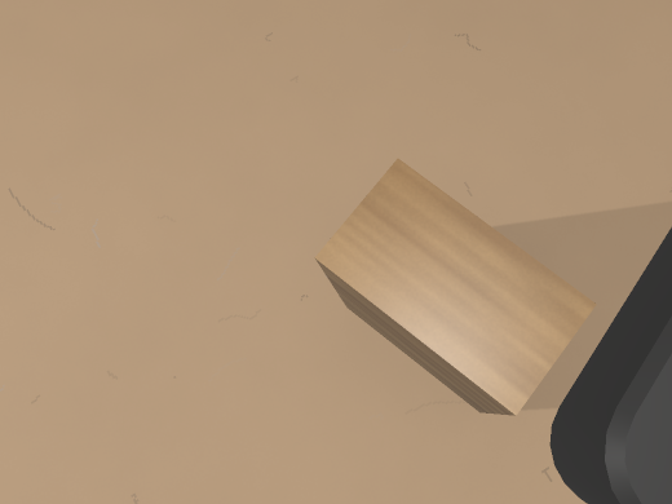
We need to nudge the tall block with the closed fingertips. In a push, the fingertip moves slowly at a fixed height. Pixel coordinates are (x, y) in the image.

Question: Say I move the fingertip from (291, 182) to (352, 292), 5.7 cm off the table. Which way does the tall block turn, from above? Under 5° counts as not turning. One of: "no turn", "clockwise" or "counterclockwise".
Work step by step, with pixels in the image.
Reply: In the image, it goes mostly down.
The center of mass is at (445, 306). Projected to the push's height, it's at (448, 297).
The push's line passes left of the center of mass.
Pushing down, left of the center of mass, turns it counterclockwise.
Answer: counterclockwise
